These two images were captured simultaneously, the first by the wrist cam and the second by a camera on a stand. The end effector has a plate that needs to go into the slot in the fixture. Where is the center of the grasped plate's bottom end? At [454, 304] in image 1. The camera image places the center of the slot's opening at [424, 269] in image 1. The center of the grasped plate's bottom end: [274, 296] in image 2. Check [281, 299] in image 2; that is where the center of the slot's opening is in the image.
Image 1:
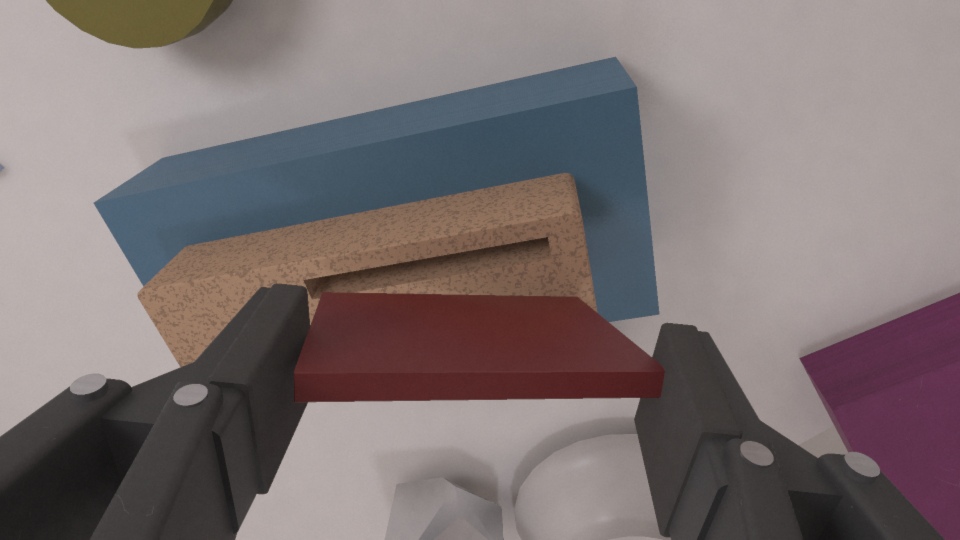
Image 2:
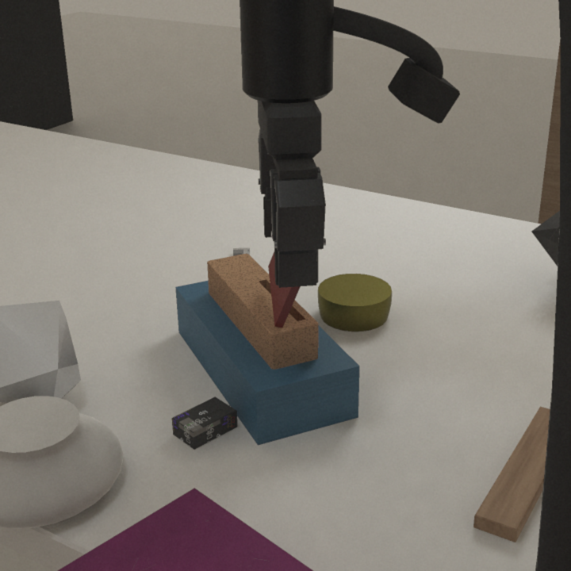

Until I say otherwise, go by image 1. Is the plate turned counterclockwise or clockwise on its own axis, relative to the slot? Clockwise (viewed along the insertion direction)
Clockwise
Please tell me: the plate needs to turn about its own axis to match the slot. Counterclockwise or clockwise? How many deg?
Counterclockwise, 17.7 deg
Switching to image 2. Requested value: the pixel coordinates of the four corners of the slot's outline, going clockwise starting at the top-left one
[258, 281], [266, 279], [305, 319], [297, 321]
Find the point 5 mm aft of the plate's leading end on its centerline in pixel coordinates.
[277, 290]
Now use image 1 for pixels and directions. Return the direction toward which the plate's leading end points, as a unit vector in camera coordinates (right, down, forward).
[-0.16, -0.22, 0.96]
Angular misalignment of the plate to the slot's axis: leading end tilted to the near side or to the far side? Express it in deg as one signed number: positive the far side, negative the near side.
20.0
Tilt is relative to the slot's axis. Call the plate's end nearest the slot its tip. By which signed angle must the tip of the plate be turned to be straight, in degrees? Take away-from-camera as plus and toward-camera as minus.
-20.0°
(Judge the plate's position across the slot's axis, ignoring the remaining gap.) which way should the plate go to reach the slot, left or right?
left
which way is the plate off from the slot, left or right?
right
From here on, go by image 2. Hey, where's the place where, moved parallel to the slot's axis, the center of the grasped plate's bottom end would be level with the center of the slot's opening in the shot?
[275, 305]
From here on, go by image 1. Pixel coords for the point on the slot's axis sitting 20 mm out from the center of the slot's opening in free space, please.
[412, 311]
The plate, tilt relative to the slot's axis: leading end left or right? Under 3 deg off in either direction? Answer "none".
Left
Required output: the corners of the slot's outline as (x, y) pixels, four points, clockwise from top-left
[303, 280], [547, 236], [552, 258], [311, 299]
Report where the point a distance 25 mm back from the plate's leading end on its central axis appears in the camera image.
[468, 335]
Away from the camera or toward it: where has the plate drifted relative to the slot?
Away from it
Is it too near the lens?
No
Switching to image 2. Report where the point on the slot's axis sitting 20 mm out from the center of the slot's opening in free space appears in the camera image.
[280, 273]
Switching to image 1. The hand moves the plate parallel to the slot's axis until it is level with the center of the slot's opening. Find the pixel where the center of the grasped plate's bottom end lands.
[456, 289]
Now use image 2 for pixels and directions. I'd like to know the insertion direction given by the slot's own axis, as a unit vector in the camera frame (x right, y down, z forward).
[0.01, 0.90, 0.44]
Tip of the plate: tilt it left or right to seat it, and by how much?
Right by 19.3°
